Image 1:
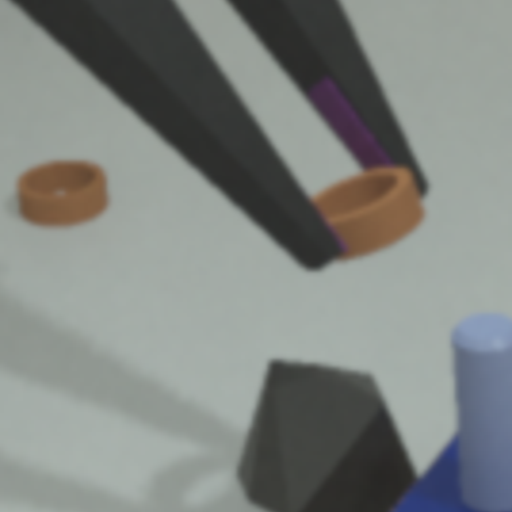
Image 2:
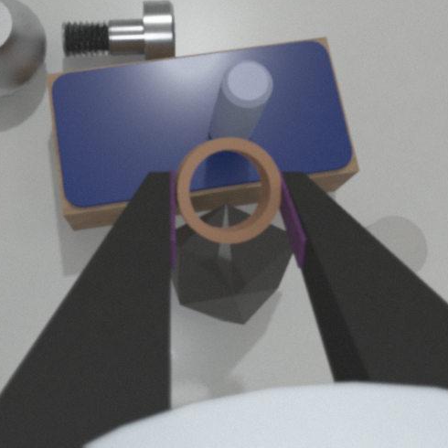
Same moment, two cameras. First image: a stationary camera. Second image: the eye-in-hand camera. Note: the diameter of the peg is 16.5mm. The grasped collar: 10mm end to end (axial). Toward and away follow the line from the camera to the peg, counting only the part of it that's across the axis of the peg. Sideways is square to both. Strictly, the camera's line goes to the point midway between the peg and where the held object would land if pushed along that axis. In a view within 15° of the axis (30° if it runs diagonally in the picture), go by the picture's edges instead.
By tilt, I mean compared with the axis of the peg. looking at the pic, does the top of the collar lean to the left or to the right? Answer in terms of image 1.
left
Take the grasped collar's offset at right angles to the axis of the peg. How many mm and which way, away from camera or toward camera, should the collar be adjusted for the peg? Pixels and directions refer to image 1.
30 mm toward the camera.
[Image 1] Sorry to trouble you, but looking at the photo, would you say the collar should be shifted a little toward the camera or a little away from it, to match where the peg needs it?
toward
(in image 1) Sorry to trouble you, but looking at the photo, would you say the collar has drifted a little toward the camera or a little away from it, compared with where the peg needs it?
away
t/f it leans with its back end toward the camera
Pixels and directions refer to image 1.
false
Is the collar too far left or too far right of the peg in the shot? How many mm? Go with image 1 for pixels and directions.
Left, 26 mm
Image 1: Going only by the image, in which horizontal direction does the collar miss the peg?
Leftward
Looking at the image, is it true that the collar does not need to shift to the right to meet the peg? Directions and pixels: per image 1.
No
